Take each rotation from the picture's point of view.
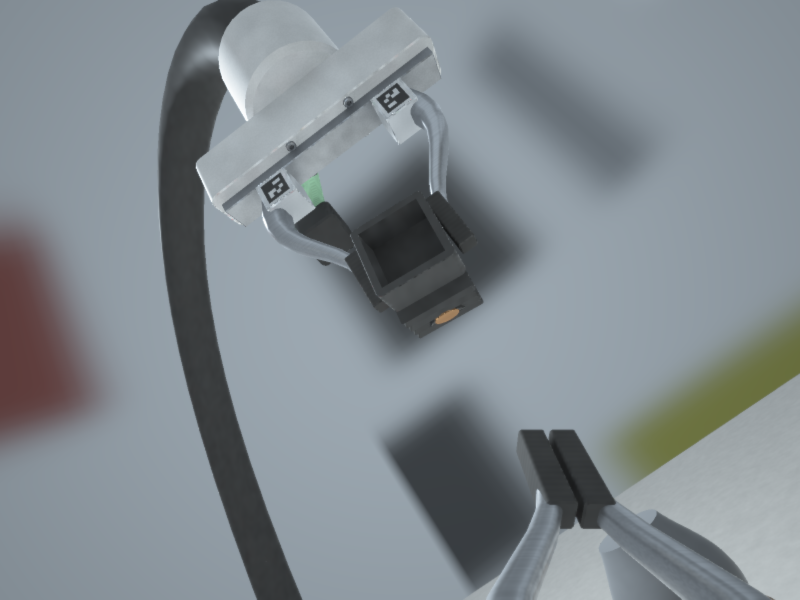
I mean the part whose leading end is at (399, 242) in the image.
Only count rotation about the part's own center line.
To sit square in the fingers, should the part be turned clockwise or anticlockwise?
anticlockwise
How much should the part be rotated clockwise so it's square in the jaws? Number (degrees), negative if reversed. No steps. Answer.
-6.7
